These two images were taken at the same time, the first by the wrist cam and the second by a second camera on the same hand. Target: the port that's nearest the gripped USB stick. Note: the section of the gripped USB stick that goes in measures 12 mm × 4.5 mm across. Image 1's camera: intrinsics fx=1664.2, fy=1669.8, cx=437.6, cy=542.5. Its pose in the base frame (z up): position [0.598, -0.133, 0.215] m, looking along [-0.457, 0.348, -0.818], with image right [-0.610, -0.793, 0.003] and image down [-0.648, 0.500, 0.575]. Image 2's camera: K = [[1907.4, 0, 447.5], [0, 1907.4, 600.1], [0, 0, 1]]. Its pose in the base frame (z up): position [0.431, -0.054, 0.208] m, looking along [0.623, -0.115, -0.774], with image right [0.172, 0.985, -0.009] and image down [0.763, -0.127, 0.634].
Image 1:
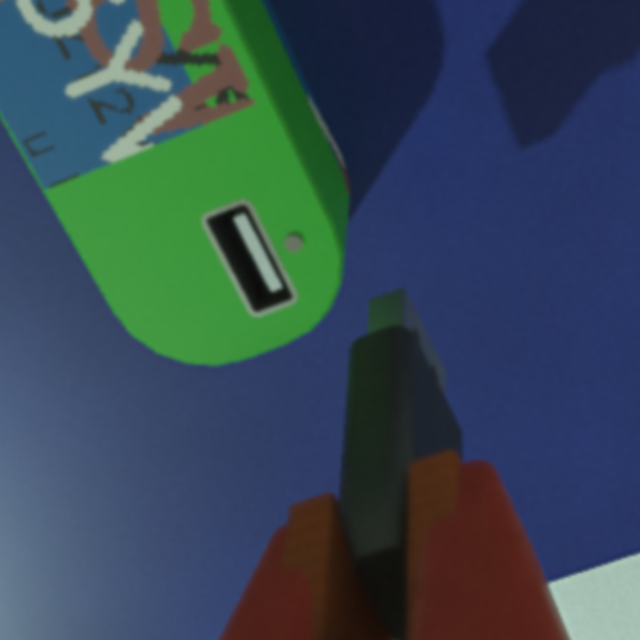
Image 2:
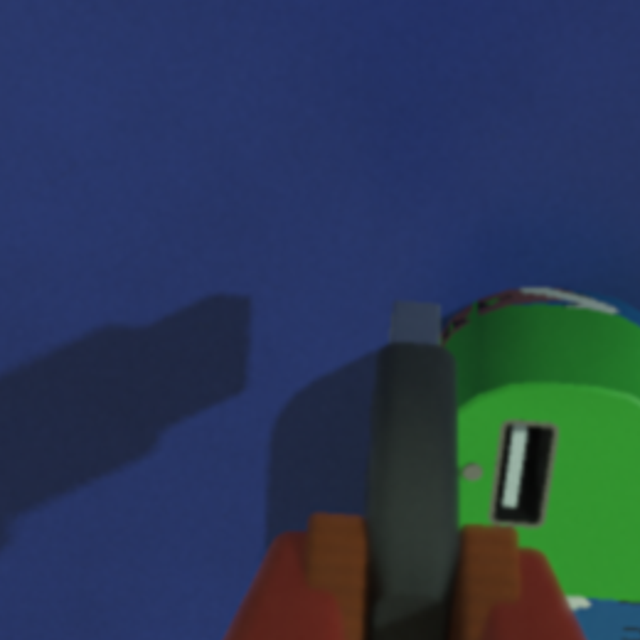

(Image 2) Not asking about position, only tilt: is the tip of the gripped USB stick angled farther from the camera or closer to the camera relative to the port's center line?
farther

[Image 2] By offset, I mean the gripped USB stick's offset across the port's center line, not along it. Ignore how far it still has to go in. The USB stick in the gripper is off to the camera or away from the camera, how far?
To the camera, 16 mm.

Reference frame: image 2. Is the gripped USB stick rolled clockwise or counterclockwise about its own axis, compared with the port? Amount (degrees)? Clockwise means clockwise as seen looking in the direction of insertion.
0°

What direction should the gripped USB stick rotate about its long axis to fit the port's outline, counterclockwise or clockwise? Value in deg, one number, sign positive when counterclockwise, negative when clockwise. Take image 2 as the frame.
0
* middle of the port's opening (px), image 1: (250, 259)
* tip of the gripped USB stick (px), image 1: (407, 335)
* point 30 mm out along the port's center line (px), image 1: (222, 395)
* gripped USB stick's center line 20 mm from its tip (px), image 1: (406, 433)
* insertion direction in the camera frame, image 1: [0.00, -0.57, 0.82]
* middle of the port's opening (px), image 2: (523, 474)
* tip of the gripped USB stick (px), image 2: (411, 354)
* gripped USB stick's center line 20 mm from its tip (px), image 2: (409, 466)
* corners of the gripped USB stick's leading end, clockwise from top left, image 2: (393, 299), (439, 302), (429, 408), (384, 405)
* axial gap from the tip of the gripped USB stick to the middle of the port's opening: 2 mm
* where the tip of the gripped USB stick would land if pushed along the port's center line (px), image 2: (411, 345)
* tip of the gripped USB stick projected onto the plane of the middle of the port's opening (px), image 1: (407, 328)
